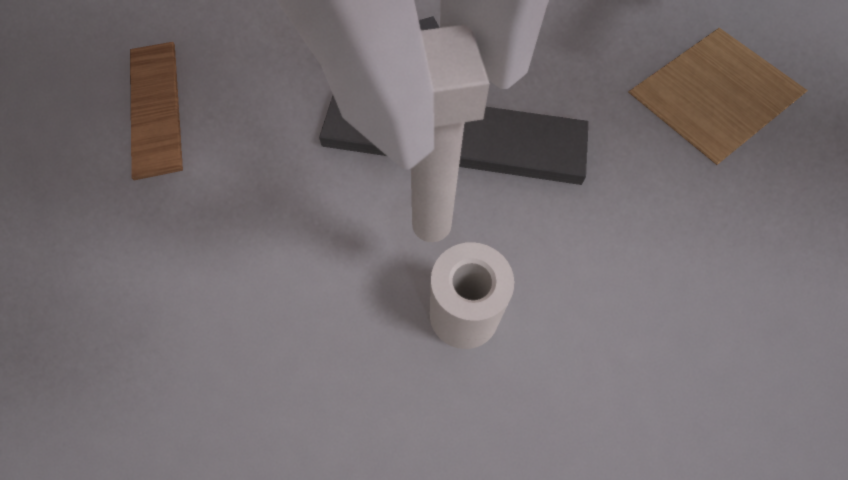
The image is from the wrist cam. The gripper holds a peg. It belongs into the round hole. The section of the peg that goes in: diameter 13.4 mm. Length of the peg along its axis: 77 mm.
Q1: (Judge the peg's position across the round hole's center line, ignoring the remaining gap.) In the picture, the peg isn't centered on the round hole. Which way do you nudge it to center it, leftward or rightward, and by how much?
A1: Rightward, 16 mm
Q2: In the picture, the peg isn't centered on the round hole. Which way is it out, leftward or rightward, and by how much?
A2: Leftward, 16 mm
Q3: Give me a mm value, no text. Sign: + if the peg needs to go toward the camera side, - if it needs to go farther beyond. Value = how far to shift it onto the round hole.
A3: 15
